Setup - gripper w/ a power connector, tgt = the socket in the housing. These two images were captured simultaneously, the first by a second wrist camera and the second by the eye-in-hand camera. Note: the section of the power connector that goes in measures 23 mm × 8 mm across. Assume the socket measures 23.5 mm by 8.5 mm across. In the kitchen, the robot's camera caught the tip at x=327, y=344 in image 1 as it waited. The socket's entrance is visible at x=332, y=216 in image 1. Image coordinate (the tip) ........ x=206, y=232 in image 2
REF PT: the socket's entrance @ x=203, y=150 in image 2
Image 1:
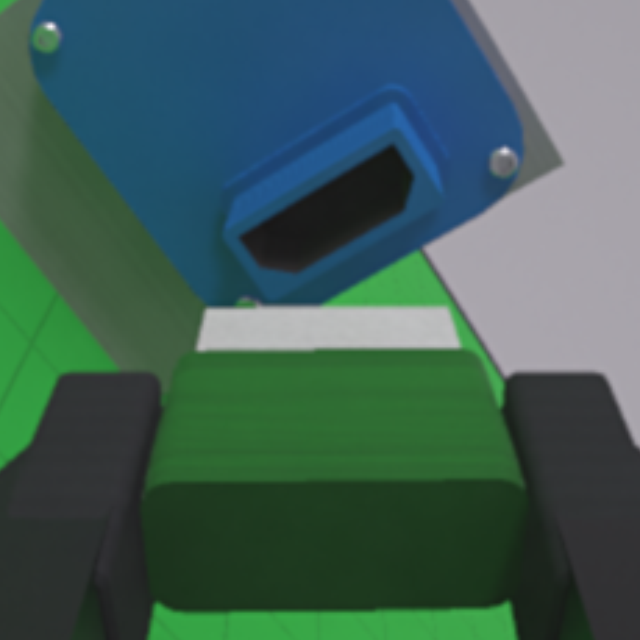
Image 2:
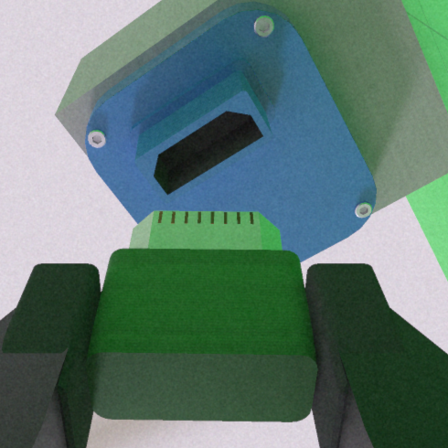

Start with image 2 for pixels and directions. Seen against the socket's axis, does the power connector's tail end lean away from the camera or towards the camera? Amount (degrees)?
2° away
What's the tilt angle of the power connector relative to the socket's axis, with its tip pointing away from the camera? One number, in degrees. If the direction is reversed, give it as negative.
-2
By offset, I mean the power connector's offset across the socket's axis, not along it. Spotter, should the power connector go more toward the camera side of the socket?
No
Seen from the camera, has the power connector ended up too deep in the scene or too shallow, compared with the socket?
Too shallow
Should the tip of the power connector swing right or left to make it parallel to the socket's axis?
left
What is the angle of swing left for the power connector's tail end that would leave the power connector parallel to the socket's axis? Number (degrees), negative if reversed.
-3
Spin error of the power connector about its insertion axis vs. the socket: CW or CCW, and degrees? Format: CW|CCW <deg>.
CW 33
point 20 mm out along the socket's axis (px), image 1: x=327, y=275
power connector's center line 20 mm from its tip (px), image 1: x=331, y=445
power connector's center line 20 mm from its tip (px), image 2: x=203, y=311
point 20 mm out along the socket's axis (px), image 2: x=205, y=193
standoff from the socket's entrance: 35.9 mm
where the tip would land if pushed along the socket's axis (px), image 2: x=201, y=146
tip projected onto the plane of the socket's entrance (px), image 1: x=335, y=222
